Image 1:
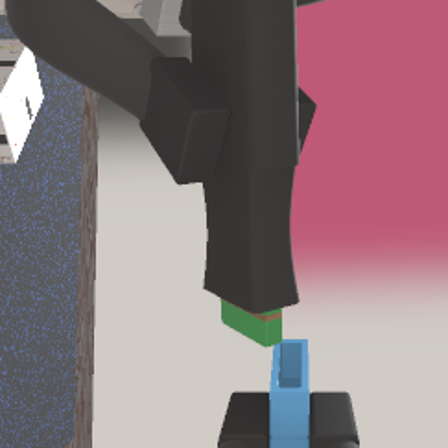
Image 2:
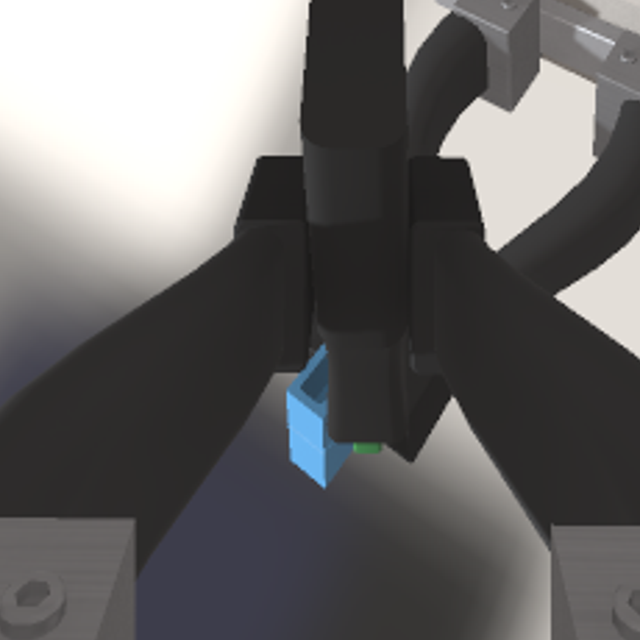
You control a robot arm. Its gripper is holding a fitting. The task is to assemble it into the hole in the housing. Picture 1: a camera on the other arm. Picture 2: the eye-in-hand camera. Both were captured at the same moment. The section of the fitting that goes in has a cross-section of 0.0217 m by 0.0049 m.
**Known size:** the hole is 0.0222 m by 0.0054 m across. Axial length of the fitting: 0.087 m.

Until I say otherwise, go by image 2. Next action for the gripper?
Swing the fitting's back end 4° away from the camera, pivoting on its tip. Twist it 36° clockwise, as seen from its back end. Move the fitting 4 mm left and 11 mm away from the camera. Then guide it straight in.
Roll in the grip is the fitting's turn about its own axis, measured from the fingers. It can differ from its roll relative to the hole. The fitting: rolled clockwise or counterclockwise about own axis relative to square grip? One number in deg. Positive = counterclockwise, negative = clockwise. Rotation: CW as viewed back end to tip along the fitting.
0
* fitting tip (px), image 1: x=250, y=332
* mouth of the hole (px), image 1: x=290, y=363
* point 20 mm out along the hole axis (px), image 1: x=290, y=283
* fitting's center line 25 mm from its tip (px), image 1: x=247, y=232
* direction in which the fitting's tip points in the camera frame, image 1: [0.02, 0.99, 0.10]
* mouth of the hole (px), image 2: x=346, y=350
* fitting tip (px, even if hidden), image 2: x=368, y=389
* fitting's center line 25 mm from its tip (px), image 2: x=365, y=311
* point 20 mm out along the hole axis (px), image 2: x=344, y=283
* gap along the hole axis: 5 mm
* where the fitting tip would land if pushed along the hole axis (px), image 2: x=368, y=406
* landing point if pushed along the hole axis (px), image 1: x=251, y=352
